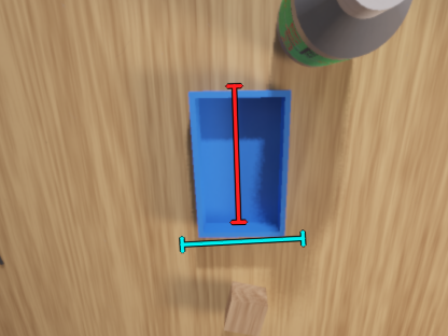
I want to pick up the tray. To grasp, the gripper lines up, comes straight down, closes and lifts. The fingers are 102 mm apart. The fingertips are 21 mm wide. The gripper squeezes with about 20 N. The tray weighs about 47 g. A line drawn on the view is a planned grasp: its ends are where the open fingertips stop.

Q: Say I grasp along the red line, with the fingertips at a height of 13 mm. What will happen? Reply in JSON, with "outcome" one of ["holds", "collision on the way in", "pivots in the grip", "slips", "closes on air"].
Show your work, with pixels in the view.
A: Open fingertips: [234, 85] and [238, 222]
Way in: a finger hits the tray at [226, 236].
Answer: {"outcome": "collision on the way in"}
